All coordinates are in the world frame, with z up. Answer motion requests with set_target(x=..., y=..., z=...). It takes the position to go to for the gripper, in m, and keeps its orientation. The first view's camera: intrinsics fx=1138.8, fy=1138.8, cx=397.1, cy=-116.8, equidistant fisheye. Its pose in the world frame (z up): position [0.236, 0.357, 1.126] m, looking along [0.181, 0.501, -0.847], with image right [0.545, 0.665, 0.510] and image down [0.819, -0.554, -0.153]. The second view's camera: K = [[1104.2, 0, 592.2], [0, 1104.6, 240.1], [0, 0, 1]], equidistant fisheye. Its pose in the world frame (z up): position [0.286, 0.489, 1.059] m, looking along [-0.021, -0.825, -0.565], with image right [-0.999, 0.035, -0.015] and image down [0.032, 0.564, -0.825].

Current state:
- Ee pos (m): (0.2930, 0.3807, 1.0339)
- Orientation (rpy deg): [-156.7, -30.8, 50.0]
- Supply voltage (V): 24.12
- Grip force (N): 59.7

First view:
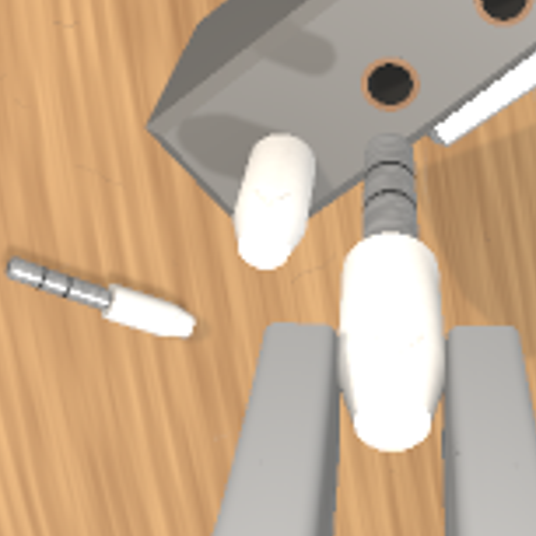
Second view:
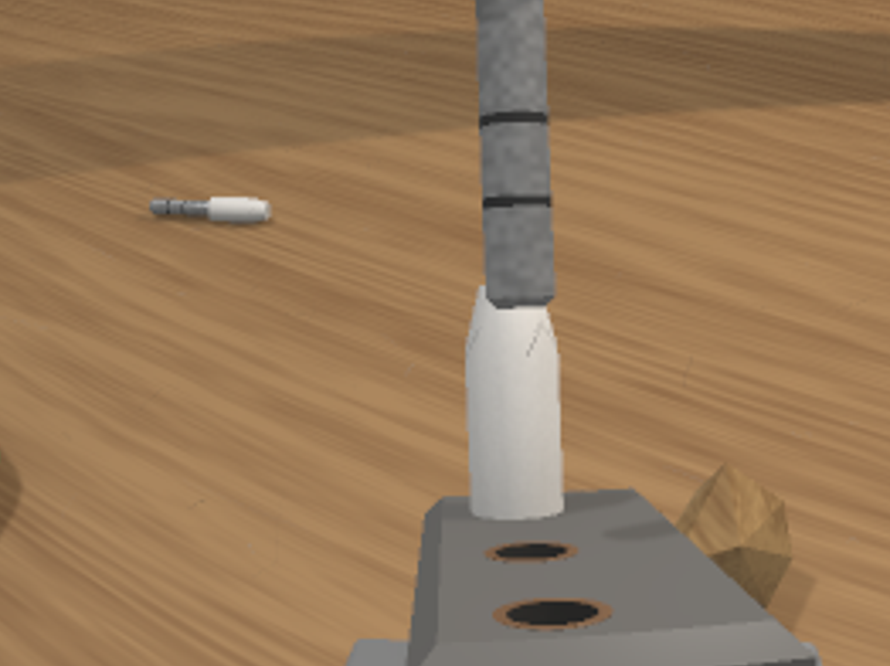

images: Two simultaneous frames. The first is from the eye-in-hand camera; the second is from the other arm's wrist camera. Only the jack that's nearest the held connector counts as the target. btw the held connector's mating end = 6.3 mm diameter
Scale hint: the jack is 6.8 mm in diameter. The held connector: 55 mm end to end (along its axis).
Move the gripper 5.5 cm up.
set_target(x=0.2930, y=0.3807, z=1.0889)
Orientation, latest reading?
[-156.7, -30.8, 50.0]
